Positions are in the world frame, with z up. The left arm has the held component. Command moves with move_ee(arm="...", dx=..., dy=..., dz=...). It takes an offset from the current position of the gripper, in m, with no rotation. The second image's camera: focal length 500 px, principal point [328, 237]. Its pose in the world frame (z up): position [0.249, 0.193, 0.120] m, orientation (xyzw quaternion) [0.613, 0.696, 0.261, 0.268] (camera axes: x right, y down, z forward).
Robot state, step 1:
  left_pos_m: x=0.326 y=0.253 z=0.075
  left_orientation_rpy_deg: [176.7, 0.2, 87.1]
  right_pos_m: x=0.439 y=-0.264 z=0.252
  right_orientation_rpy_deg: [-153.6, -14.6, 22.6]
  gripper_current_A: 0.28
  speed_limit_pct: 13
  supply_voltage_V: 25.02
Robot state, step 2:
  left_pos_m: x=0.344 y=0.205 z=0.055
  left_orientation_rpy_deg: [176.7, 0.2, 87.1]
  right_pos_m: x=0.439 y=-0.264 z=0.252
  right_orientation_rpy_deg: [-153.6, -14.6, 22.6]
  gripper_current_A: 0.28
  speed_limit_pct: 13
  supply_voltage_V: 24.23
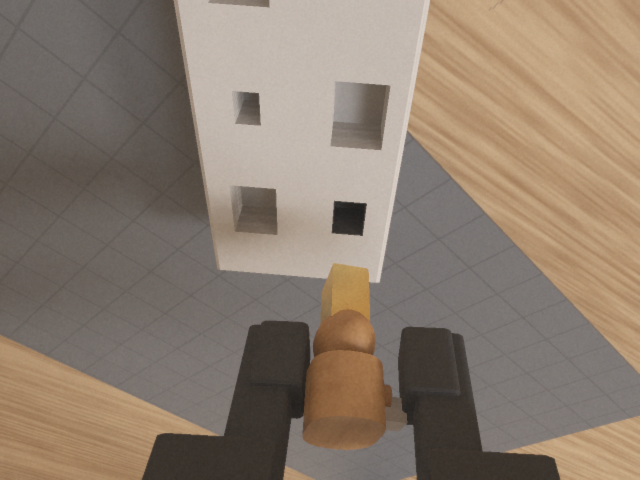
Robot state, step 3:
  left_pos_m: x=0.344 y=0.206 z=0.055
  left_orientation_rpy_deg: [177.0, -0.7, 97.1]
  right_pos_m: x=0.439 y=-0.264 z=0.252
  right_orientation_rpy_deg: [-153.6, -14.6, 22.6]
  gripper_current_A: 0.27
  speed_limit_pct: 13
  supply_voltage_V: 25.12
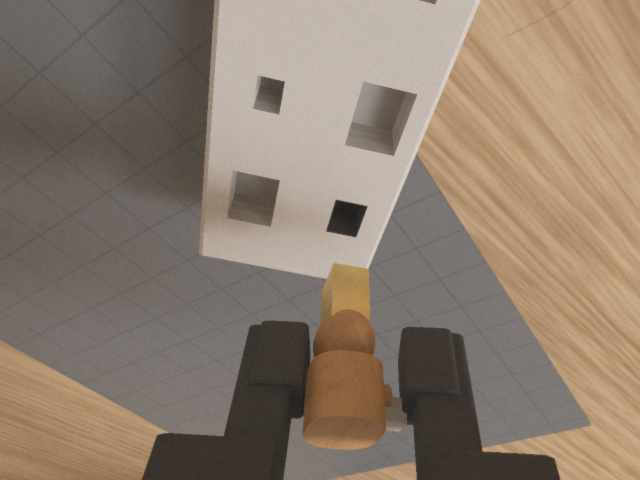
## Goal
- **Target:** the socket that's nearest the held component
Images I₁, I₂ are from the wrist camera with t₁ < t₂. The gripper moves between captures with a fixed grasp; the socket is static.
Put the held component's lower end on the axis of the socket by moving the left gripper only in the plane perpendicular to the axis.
move_ee(arm="left", dx=0.002, dy=0.000, dz=0.000)
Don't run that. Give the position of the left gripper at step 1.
x=0.326 y=0.253 z=0.075
